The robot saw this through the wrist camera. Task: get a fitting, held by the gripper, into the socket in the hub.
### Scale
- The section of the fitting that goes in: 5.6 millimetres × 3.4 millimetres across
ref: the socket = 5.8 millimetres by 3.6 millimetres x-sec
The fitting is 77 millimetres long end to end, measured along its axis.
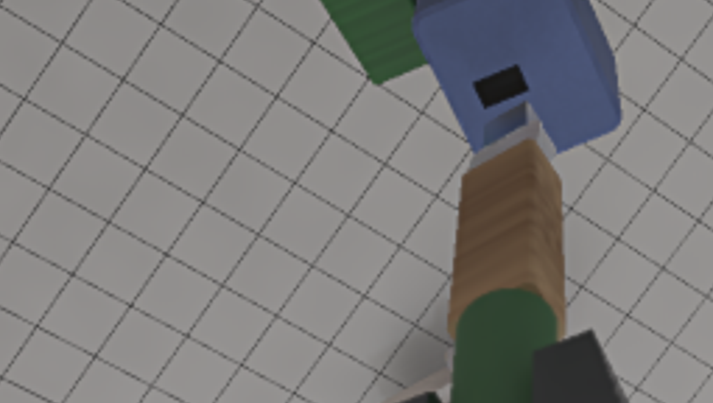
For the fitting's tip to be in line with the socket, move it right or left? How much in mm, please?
1.6 mm left

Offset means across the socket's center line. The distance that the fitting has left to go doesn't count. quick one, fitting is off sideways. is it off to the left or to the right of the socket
to the right

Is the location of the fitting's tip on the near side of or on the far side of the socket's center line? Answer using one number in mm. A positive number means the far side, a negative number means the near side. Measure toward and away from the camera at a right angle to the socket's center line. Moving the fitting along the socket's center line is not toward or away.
1.9

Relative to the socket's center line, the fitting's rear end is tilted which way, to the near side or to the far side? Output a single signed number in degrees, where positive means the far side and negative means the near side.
0.0

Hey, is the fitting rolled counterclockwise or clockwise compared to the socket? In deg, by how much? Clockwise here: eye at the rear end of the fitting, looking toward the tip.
7.3° counterclockwise

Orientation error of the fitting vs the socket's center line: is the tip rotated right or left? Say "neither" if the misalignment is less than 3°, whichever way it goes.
neither
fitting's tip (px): (513, 119)
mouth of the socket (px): (501, 86)
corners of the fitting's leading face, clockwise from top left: (492, 119), (523, 101), (535, 119), (504, 136)
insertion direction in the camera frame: [-0.02, -0.44, 0.90]
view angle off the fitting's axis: 23.0°
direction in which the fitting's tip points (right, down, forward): [-0.02, -0.44, 0.90]
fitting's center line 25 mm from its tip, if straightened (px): (510, 218)
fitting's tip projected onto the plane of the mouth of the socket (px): (514, 102)
